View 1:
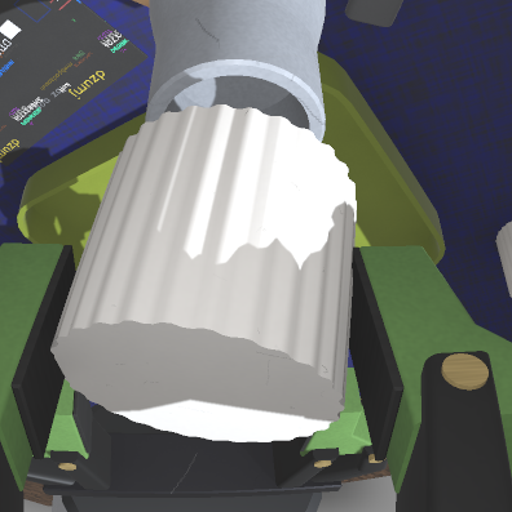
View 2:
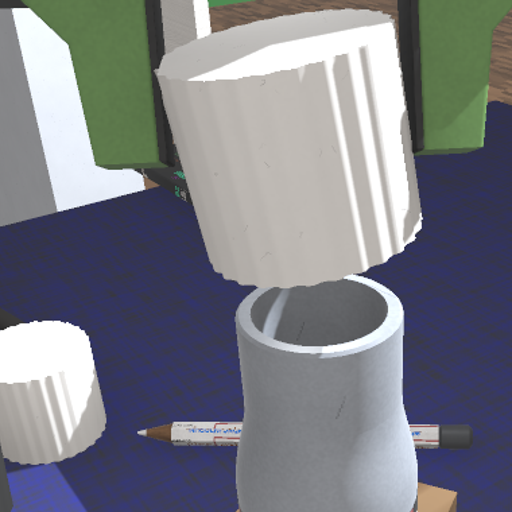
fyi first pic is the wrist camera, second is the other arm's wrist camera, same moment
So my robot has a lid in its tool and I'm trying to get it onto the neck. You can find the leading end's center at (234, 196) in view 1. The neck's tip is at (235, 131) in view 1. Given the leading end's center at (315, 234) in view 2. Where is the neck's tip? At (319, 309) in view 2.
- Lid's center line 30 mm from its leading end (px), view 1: (194, 392)
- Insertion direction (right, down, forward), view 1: [-0.02, -0.80, 0.59]
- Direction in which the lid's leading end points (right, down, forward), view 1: [0.13, -0.78, 0.62]
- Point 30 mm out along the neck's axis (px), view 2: (311, 135)
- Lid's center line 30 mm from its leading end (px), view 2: (274, 43)
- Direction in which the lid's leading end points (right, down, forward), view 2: [0.16, 0.82, 0.54]
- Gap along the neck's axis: 13.4 mm
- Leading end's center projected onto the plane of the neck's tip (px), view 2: (318, 307)
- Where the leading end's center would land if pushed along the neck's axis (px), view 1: (235, 128)
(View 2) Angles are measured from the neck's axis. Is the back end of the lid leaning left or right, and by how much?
Left, 8.7°
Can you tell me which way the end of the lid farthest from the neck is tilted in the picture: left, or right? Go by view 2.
Left
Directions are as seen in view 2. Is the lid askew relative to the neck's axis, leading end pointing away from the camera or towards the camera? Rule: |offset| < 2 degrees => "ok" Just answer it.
ok
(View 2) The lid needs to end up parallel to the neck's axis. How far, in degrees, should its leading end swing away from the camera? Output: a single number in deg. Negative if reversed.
0.9
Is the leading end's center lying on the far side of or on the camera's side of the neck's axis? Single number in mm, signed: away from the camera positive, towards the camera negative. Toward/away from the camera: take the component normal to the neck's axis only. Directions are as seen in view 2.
0.7
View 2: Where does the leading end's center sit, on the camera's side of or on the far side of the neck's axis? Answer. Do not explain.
Far side
